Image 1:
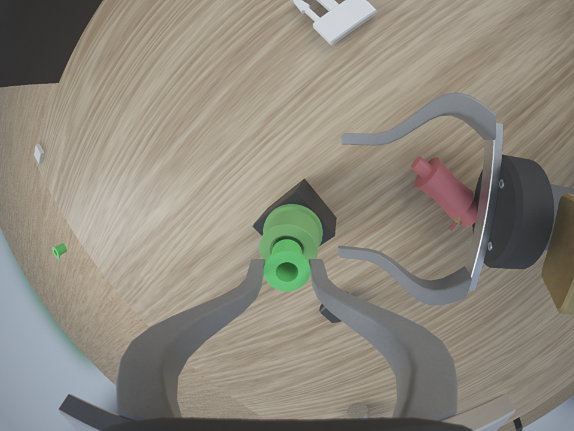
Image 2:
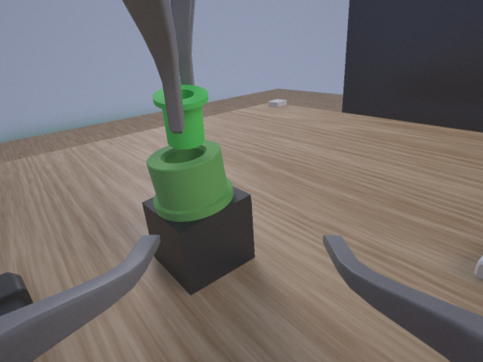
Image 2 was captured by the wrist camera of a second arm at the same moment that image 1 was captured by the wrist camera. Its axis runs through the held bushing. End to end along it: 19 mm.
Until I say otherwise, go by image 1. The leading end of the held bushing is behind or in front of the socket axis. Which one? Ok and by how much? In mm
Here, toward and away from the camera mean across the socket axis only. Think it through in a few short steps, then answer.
Image 1: leading end at (286, 253), socket at (287, 251)
Image 2: leading end at (186, 140), socket at (183, 153)
Let g be the gap along the axis, d the offset away from image 1's camera, and s the offset to the right in image 1
s ≈ -0.2 mm
In image 1 it looks 1.1 mm out along the axis: 0.56 g + 0.83 d = 1.1
In image 2 it looks 4.9 mm out along the axis: 0.94 g + 0.17 d - 0.31 s = 4.9
Solving: g = 5.6 mm, d = -2.4 mm
Answer: in front, 2.4 mm
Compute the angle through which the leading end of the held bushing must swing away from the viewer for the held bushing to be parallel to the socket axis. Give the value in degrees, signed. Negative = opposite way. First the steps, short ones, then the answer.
If it were straight, the held bushing would be seen about 34° from end-on
It's seen about 25° from end-on
Its back end leans 34 - 25 = 9° toward the viewer, so its leading end points away from the viewer
Answer: -9
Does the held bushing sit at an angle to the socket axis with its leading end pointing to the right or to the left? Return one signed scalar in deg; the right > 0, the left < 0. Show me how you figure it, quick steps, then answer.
Leading end at (286, 253)
10 mm back along its center line: (286, 262)
If it were straight, that would be at (283, 265)
The difference has a component of 2.5 px to the right
At about 2.21 px/mm, that's 2.5 / 2.21 = 1.1 mm
Its back end leans asin(1.1 / 10) = 6° that way, so its leading end points to the left
Answer: -6
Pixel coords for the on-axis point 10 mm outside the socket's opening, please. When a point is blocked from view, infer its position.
(284, 262)
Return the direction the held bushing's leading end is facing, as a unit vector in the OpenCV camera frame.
[0.00, -0.29, 0.96]
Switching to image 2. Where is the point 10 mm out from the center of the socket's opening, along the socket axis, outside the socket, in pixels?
(177, 129)
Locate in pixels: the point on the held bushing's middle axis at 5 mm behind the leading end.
(184, 128)
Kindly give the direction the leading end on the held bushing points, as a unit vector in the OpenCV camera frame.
[0.00, 0.80, 0.59]
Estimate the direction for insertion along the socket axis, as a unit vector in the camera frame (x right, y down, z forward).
[0.14, 0.88, 0.46]
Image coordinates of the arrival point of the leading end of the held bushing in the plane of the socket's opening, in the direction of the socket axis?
(189, 152)
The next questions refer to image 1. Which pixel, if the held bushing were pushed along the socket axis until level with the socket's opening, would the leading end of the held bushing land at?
(288, 247)
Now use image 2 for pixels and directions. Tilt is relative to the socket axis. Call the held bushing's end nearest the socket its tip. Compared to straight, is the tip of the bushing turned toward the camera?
No
